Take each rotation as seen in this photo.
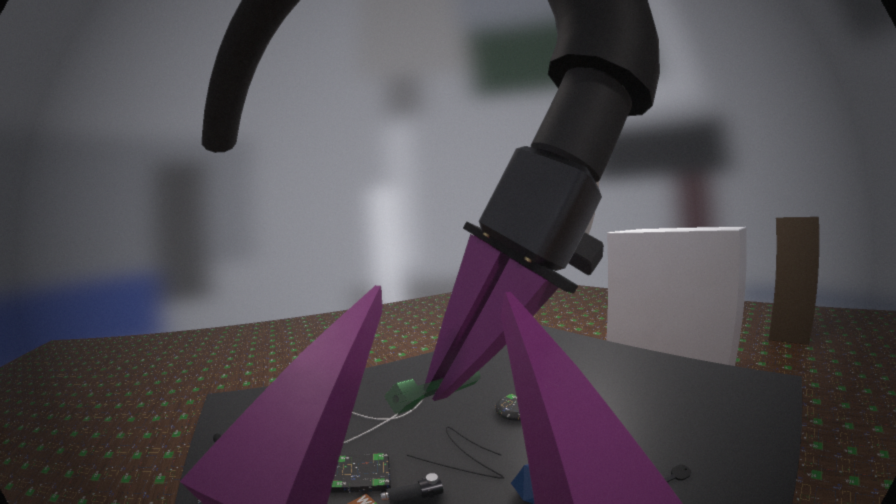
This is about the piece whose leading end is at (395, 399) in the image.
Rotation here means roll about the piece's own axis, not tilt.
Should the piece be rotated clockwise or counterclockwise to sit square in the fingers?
counterclockwise
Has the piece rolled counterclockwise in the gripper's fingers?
no
